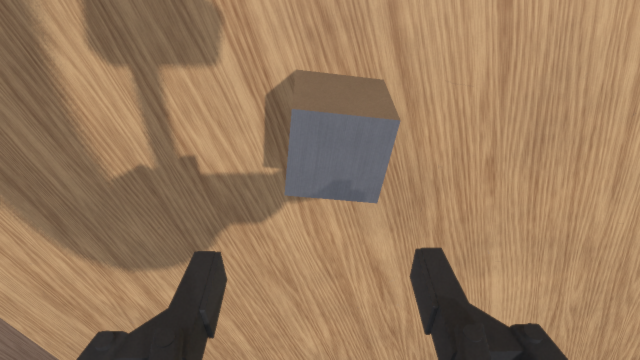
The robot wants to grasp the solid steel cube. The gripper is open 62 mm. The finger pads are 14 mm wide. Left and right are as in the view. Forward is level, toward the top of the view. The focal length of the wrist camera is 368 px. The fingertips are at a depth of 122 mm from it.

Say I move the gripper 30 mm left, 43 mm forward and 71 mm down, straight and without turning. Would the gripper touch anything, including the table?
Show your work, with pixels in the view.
Path of the gripper's tip: (318, 263) to (243, 61)
Height above the table: 112 mm to 41 mm
Nothing is in the way.
Answer: No

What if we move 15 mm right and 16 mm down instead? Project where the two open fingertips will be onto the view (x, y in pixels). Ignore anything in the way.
(275, 230) and (444, 227)

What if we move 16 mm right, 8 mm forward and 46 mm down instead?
(281, 165) and (429, 163)
